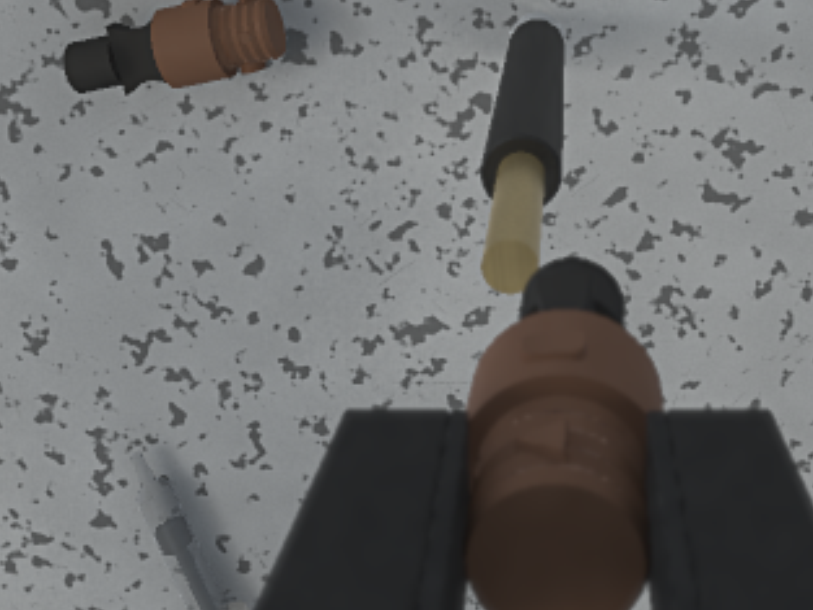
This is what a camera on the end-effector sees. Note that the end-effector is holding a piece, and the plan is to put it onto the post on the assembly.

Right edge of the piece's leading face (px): [624, 308]
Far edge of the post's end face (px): [508, 294]
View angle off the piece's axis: 24°
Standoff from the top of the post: 11.8 mm
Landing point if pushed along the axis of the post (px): [572, 266]
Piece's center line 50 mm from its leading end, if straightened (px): [574, 570]
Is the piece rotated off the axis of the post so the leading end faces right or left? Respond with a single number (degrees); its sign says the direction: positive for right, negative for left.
2
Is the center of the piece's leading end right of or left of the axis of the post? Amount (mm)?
Right, 8.4 mm
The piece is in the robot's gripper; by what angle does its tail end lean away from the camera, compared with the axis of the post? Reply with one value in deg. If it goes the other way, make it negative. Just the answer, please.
-1
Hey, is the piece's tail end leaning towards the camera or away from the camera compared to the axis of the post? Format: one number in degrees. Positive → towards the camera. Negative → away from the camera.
1
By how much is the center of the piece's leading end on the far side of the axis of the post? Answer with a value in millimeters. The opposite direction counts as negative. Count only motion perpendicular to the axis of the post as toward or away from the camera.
-0.6
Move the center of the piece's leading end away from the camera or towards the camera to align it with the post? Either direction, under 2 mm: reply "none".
none
